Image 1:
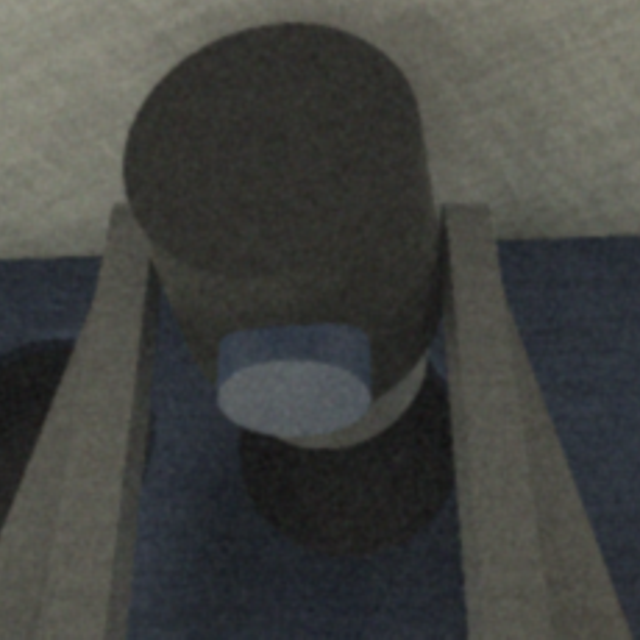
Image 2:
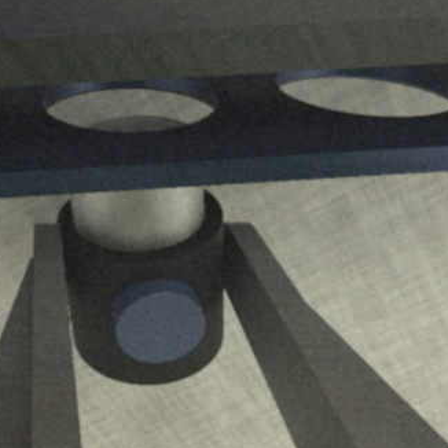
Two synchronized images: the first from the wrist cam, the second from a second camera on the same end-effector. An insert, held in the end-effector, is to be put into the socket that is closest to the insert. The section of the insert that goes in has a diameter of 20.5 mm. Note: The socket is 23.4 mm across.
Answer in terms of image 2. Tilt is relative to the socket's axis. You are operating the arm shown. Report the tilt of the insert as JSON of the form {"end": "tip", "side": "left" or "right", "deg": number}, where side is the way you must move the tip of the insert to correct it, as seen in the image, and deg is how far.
{"end": "tip", "side": "right", "deg": 5}
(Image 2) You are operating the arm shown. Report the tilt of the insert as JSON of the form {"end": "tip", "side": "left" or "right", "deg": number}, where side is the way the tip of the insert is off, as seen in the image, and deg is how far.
{"end": "tip", "side": "left", "deg": 5}
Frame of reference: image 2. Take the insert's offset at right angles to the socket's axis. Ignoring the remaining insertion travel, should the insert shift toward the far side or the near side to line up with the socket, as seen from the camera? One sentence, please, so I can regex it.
It should shift toward the near side.
